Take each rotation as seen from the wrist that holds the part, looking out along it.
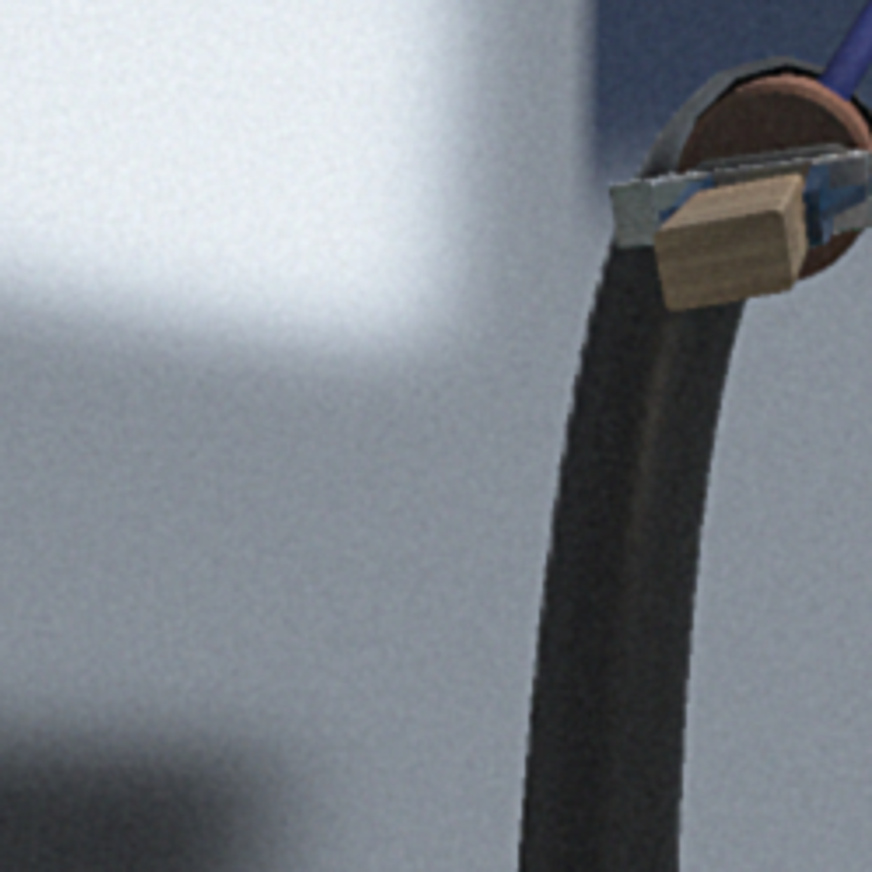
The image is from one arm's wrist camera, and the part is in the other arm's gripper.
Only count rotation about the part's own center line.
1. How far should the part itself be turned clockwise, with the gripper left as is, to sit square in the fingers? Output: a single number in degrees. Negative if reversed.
-3
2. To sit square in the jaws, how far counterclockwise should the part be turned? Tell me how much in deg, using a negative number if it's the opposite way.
3
